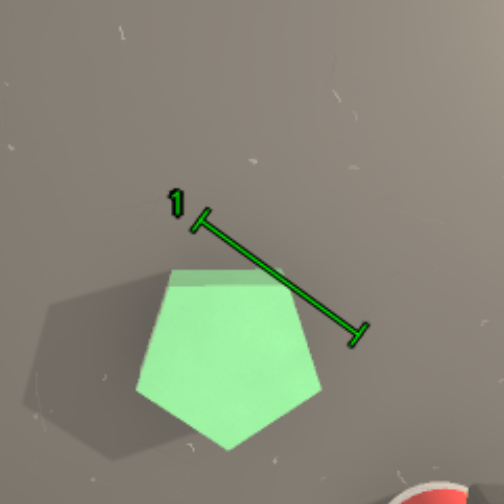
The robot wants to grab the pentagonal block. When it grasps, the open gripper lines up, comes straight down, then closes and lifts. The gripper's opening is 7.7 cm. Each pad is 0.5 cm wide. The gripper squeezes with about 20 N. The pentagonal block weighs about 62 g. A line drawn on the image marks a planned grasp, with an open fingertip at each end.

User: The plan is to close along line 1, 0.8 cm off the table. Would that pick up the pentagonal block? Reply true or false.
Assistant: false
